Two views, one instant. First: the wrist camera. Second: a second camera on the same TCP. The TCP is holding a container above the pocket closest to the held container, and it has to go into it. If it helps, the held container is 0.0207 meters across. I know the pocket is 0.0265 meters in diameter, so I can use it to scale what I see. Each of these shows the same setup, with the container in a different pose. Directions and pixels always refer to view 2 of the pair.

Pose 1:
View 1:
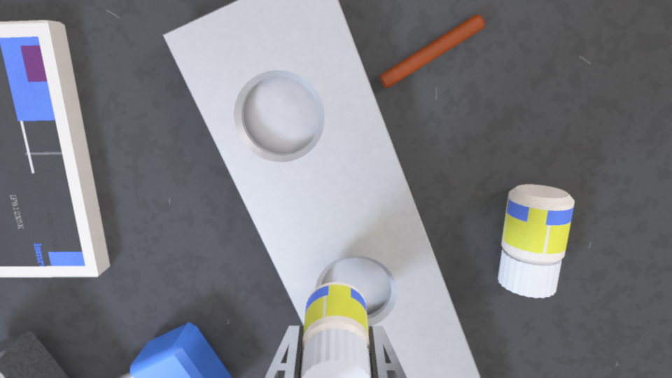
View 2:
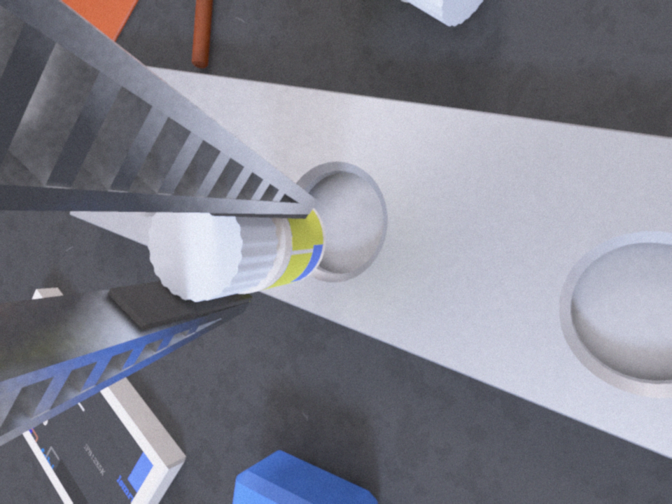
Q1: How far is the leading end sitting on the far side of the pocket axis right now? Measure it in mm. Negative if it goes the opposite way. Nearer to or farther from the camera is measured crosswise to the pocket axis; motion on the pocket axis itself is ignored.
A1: 5.4
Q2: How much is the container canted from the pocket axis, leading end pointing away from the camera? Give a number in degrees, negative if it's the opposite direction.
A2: 7.9
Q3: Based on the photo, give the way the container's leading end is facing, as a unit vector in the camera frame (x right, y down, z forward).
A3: [0.37, -0.05, 0.93]
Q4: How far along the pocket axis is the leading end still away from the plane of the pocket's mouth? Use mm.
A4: 10.4 mm

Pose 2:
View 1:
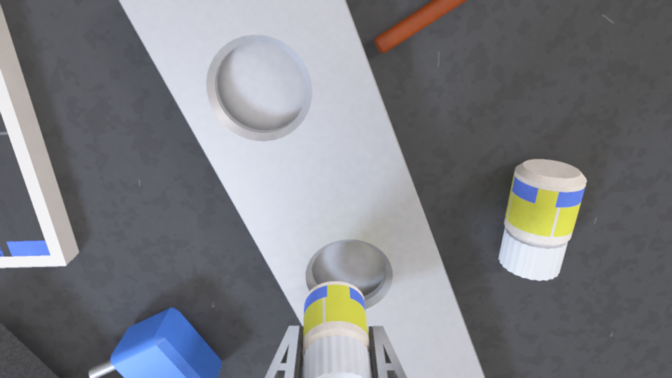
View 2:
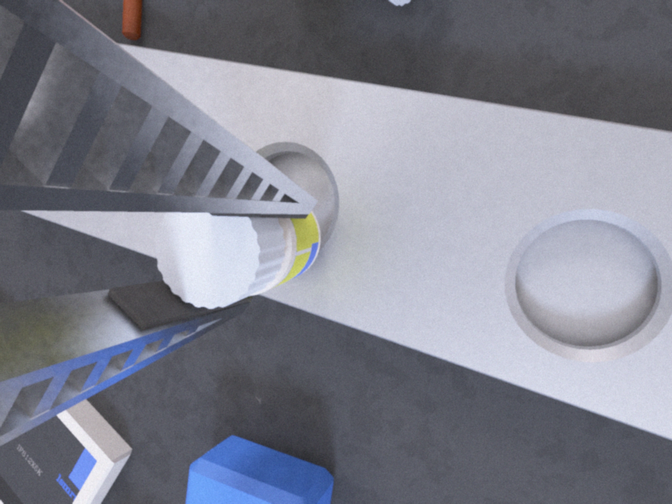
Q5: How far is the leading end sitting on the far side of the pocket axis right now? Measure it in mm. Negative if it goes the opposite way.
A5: -2.2
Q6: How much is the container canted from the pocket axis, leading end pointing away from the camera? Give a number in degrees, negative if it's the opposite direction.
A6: 7.3
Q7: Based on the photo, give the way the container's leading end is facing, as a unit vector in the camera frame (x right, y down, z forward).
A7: [0.24, -0.10, 0.96]
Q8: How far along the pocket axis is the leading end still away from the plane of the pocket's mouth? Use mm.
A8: 4.0 mm

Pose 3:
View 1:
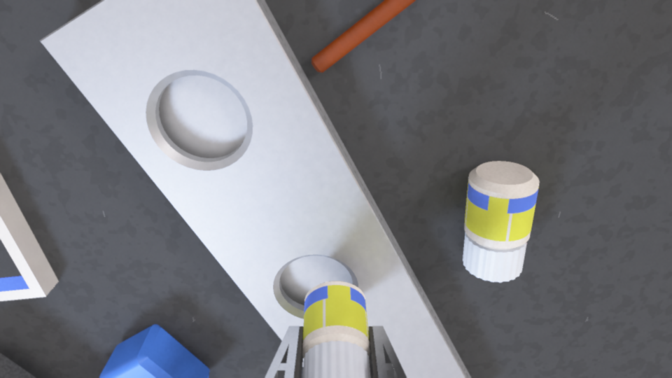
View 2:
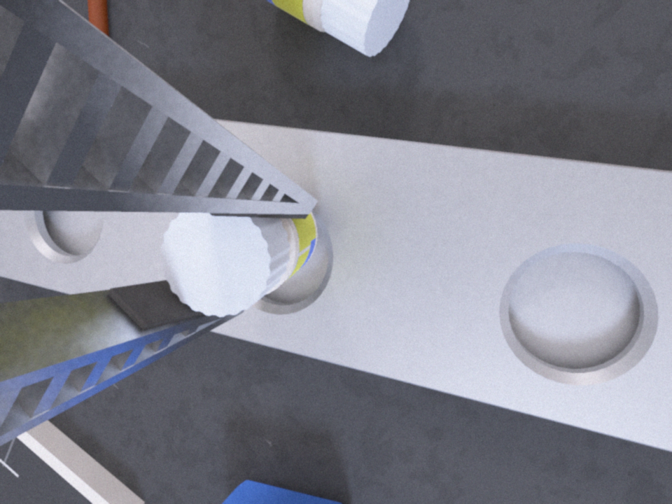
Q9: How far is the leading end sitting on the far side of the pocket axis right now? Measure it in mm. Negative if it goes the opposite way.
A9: -4.0
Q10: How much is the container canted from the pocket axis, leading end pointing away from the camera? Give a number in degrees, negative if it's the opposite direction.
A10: 6.9
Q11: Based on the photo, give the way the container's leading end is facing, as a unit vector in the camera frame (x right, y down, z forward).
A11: [0.17, -0.18, 0.97]
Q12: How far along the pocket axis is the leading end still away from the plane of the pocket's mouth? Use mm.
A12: 5.5 mm

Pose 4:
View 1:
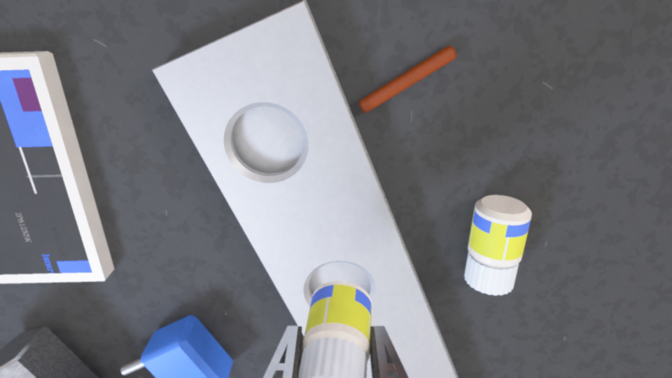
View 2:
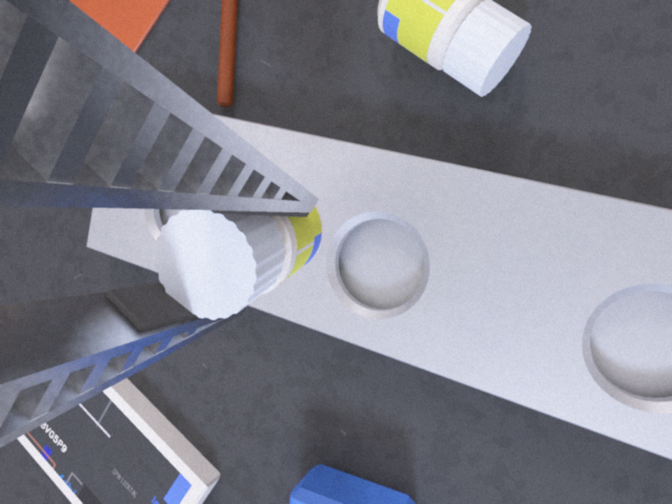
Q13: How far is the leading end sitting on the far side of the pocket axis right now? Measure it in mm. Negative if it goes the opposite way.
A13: 12.5
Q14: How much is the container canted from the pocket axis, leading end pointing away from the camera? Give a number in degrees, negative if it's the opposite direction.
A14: 3.0
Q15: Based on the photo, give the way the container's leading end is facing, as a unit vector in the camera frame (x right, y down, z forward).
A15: [0.29, -0.24, 0.93]
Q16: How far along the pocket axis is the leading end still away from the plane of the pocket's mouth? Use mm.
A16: 27.7 mm

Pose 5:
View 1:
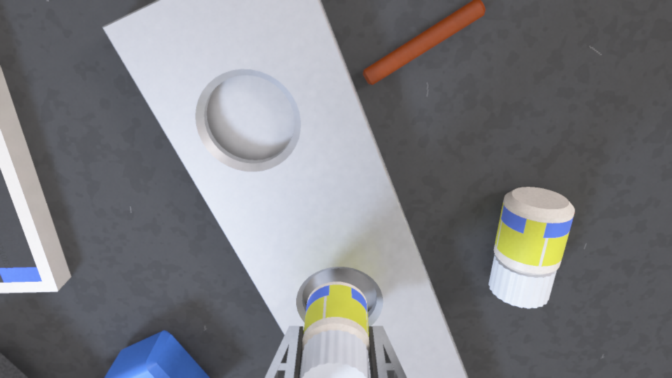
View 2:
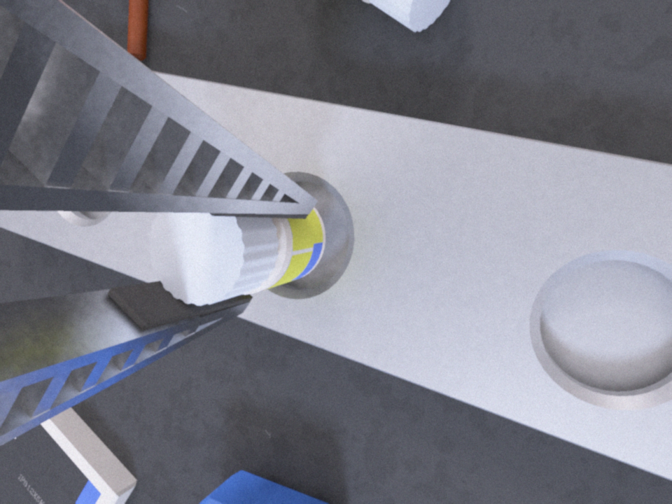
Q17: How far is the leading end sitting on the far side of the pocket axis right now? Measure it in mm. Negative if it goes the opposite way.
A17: 1.3
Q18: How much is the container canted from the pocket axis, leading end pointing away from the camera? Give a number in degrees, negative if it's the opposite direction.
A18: 0.6
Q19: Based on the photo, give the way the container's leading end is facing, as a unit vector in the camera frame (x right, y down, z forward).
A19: [0.35, -0.09, 0.93]
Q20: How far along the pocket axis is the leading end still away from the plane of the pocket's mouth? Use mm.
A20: 0.5 mm

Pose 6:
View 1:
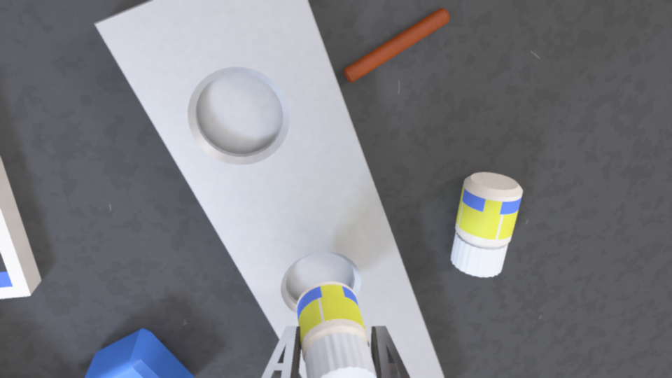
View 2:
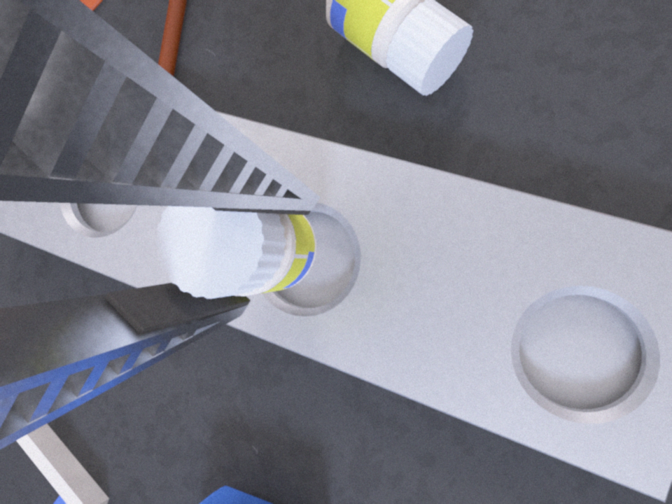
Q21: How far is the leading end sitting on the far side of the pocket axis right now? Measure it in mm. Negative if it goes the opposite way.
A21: 3.0
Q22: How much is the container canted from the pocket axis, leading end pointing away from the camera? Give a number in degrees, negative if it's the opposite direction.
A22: 4.4
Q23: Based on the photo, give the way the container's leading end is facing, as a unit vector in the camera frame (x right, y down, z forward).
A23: [0.20, 0.03, 0.98]
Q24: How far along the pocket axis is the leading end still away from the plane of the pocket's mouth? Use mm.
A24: 12.7 mm
